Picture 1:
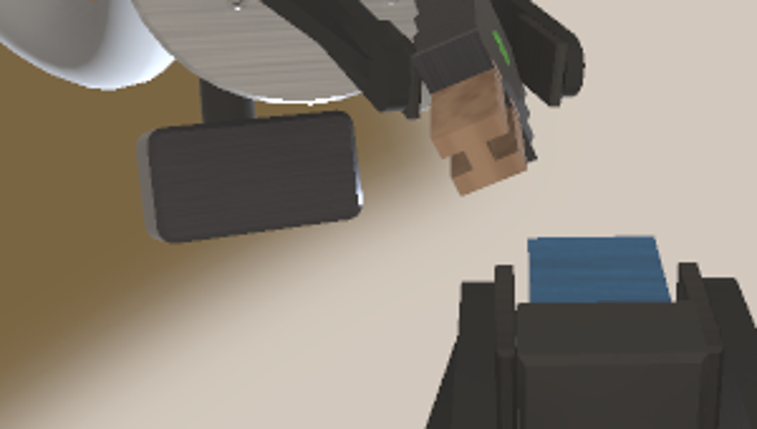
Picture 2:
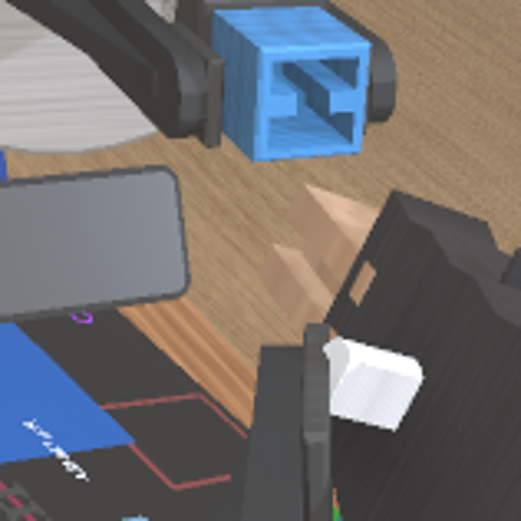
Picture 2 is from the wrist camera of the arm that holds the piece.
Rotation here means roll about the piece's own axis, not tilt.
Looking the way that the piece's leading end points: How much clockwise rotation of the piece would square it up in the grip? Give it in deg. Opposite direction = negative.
-29

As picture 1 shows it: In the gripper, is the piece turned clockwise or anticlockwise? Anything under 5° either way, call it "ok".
Anticlockwise

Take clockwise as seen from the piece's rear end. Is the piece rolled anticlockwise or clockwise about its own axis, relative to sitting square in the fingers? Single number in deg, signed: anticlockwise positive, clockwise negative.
-29
